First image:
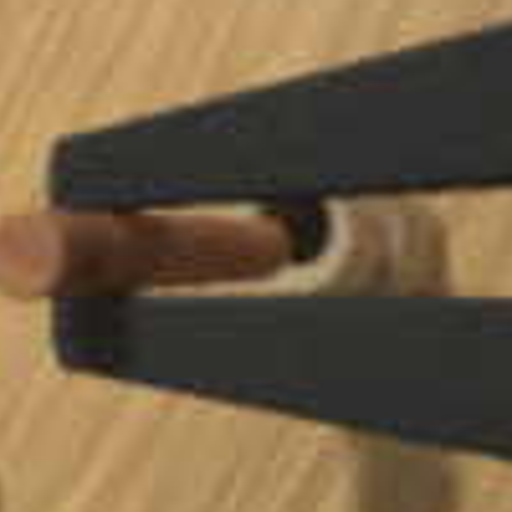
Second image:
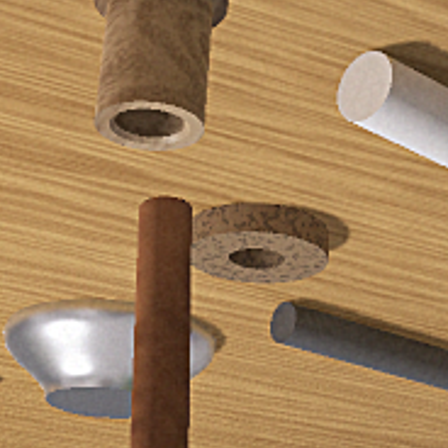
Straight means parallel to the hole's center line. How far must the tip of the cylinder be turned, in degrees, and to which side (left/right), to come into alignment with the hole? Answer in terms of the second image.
3 degrees, right
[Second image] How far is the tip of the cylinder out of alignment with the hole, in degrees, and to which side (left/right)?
3 degrees, left
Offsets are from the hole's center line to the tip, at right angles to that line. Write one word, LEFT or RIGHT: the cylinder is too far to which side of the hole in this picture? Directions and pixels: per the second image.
RIGHT
